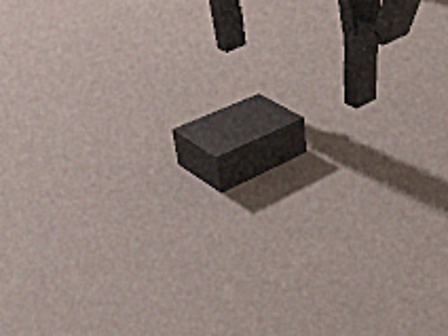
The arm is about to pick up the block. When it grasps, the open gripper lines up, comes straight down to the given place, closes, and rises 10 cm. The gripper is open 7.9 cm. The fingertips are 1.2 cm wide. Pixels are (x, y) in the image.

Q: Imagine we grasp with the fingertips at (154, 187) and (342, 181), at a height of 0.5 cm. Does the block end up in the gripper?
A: No.
